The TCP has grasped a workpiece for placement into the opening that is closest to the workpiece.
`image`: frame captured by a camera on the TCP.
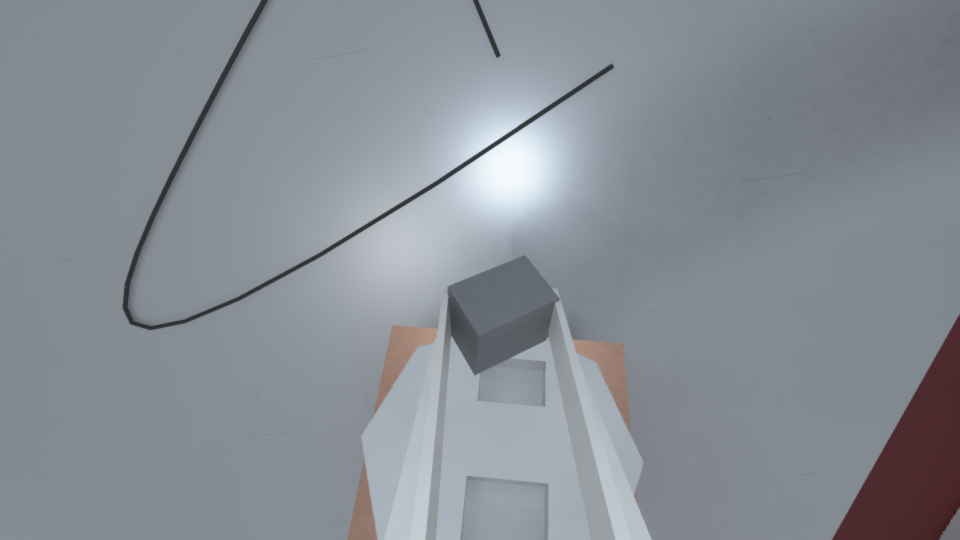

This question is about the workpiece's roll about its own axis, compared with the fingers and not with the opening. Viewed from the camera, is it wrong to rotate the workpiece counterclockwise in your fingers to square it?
Yes
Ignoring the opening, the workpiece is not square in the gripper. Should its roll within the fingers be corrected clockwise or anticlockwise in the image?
Clockwise
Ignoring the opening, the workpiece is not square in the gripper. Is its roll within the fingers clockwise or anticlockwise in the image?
Anticlockwise
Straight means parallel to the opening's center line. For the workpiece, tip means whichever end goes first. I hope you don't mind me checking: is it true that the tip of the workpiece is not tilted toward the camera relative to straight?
No
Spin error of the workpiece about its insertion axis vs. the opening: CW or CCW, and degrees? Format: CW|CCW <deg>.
CCW 34
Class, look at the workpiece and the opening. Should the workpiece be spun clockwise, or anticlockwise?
clockwise
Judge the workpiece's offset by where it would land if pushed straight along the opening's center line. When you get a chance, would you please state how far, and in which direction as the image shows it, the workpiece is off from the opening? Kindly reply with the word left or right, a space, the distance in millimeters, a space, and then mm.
left 9.3 mm
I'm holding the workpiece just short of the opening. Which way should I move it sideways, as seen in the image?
Right.
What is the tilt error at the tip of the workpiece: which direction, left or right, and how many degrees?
Left, 2°
